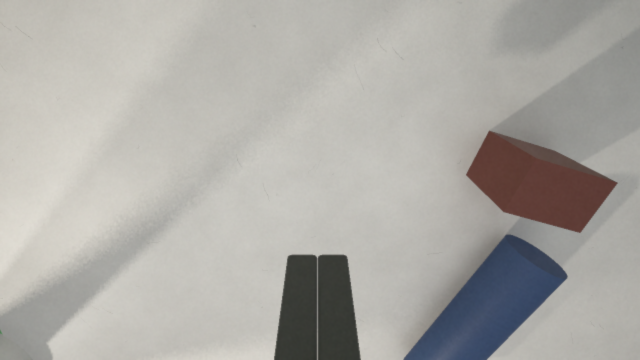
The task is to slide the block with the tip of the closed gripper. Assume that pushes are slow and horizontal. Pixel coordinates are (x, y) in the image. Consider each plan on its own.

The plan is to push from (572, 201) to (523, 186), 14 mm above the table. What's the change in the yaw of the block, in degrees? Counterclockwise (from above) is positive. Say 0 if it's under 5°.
-19

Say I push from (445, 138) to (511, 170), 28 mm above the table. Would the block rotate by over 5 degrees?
No.
